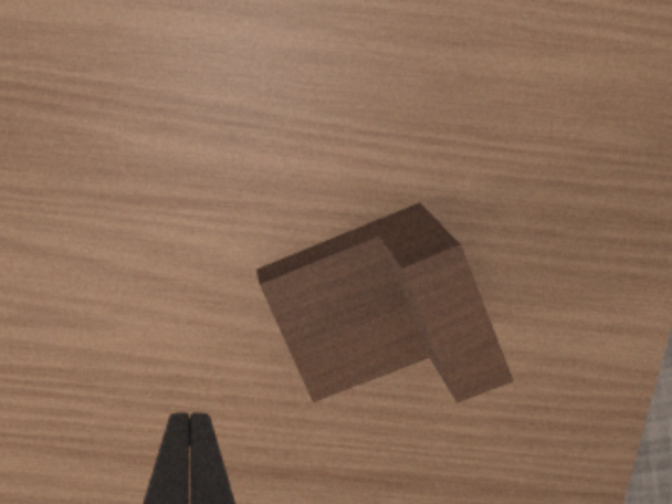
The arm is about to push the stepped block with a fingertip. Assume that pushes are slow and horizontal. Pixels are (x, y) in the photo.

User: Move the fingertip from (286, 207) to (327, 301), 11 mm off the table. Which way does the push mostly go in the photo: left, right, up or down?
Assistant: down

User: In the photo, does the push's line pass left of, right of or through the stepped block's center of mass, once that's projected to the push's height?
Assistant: Left of it

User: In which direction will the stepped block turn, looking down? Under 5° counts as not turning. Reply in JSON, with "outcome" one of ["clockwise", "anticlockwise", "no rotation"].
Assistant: {"outcome": "anticlockwise"}
